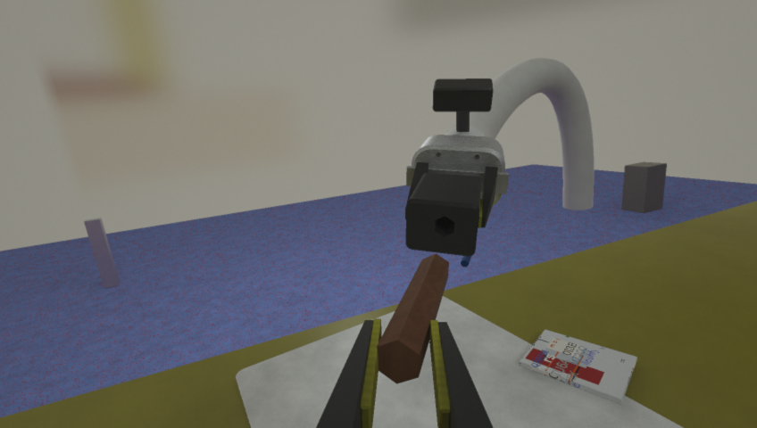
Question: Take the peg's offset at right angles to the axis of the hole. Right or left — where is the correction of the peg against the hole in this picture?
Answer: Left
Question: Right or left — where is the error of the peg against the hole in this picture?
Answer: Right
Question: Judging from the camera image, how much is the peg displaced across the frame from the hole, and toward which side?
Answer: 1.0 mm toward the right
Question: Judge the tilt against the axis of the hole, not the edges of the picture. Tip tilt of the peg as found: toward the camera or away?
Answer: As found, the tip is tilted 8° away from the camera.
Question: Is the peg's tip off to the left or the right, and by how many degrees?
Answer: The right, 3°
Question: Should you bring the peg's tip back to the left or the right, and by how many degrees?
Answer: The left, 3°
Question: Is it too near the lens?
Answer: Yes
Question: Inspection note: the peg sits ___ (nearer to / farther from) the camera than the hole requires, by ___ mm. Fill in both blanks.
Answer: Nearer to, 9.8 mm
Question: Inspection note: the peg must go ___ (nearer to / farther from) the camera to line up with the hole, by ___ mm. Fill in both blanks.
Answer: Farther from, 9.8 mm
